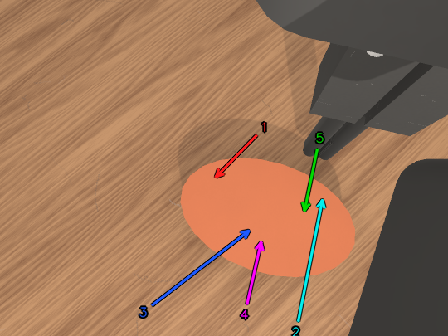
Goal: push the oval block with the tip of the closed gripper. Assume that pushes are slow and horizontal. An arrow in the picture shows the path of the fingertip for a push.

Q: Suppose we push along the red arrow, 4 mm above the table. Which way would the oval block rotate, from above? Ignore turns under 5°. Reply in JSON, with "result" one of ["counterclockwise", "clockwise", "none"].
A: {"result": "counterclockwise"}
